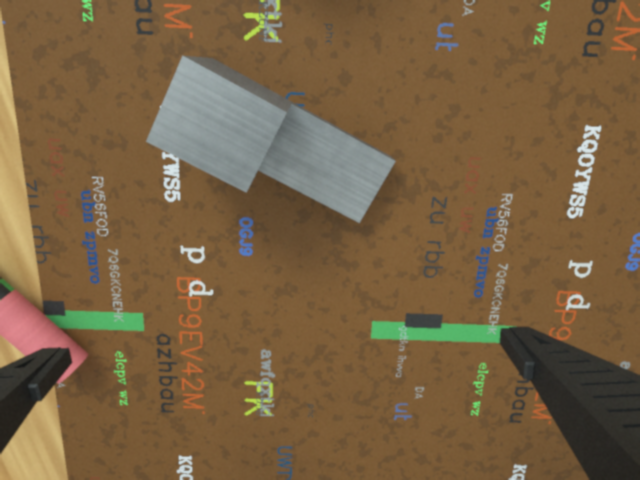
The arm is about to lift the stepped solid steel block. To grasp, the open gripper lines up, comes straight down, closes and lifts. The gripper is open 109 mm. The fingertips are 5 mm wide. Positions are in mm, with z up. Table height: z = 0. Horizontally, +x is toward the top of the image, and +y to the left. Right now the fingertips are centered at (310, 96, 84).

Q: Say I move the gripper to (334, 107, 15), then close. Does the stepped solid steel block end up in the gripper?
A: No.
